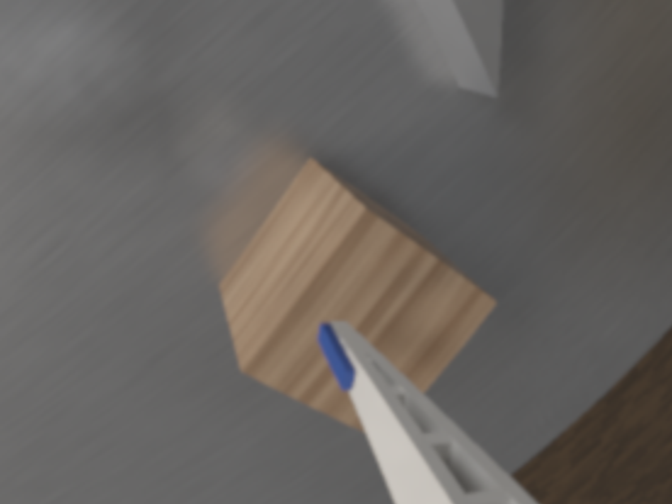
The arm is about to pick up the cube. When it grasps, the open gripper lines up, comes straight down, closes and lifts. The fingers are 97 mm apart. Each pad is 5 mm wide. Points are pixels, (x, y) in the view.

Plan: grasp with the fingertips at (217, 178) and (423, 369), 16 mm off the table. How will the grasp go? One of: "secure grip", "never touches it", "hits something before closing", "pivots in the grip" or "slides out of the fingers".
secure grip
